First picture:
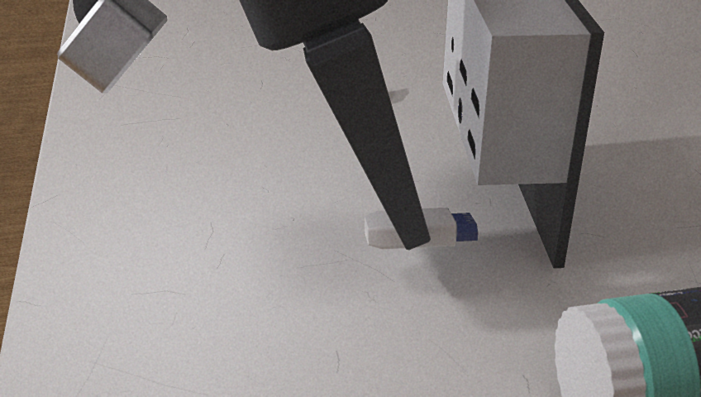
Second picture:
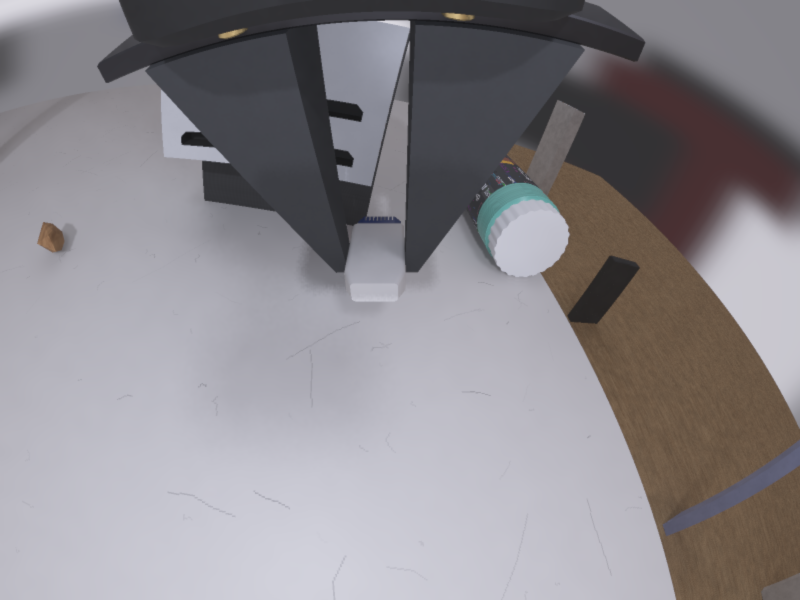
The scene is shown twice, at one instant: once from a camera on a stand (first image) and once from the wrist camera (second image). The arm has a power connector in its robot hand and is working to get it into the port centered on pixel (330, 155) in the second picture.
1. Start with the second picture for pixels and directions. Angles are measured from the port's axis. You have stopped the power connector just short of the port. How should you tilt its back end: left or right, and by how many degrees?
Left, 1.7°
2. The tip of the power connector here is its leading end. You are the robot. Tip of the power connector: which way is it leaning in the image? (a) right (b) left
b
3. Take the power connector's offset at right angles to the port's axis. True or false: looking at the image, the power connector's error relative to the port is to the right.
True
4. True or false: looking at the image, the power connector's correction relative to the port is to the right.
False
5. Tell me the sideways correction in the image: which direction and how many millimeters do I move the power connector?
Left, 31 mm
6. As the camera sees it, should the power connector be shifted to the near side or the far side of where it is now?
the near side
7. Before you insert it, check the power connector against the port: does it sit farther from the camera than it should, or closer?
Farther
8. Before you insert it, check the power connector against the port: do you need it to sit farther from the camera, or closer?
Closer
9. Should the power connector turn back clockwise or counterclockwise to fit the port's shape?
clockwise
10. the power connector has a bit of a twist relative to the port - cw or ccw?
ccw
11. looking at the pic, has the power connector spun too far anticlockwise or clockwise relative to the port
anticlockwise
